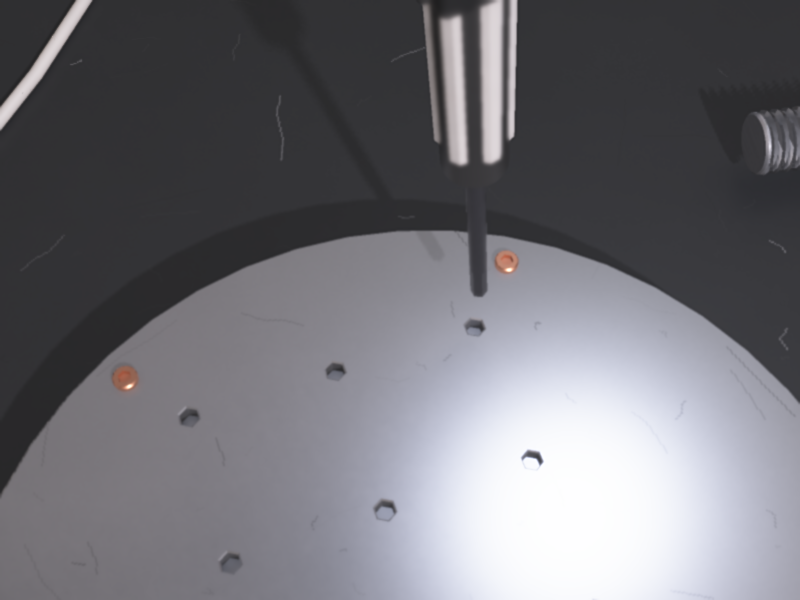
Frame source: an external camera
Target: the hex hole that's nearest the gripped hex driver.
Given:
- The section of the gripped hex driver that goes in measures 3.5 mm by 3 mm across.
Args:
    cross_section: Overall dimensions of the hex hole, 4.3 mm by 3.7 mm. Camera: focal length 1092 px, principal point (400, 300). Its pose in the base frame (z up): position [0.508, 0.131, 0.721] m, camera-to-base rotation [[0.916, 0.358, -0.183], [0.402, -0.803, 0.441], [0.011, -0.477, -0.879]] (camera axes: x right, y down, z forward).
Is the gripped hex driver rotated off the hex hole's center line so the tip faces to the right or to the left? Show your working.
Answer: Tip at (478, 290)
50 mm back along its center line: (474, 149)
If it were straight, that would be at (501, 144)
The difference has a component of 25.9 px to the left
At about 6.06 px/mm, that's 25.9 / 6.06 = 4.3 mm
Its top leans asin(4.3 / 50) = 5° that way, so its tip points to the right
So: Right

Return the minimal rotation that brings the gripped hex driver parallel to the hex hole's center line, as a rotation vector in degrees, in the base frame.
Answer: [-3, 4, 0]

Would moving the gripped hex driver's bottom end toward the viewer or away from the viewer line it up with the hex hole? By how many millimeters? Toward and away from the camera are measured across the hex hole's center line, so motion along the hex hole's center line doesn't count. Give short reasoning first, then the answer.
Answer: Tip at (478, 290), hex hole at (474, 326)
Gap along the axis ≈ 15.3 mm
Pushed straight in, it lands at (473, 324)
Its miss has a component of 1.9 px away from the viewer
Scale that way ≈ 4.07 px/mm
Offset = 1.9 / 4.07 = 0.5 mm
So: Toward, 0.5 mm

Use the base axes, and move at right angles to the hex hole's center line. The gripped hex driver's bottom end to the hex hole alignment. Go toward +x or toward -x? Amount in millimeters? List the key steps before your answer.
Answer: Move to the right ≈ 0.3 mm, along [0.97, 0.24, 0.00]
Move away from the viewer ≈ -0.5 mm, along [-0.24, 0.97, 0.00]
x: 0.3 × 0.97 + -0.5 × -0.24 = 0.4 mm
So: +x, 0.4 mm

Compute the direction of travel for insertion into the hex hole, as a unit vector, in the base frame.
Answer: [0.00, 0.00, -1.00]

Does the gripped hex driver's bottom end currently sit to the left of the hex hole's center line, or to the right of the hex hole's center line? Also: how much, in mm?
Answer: Left, 0.3 mm

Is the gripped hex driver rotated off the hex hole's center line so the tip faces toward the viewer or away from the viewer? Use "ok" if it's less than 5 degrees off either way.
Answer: ok

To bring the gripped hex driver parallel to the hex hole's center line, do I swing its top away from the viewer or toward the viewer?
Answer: Away
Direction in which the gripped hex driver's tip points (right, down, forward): [0.08, 0.46, 0.89]
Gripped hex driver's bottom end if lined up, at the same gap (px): (480, 292)
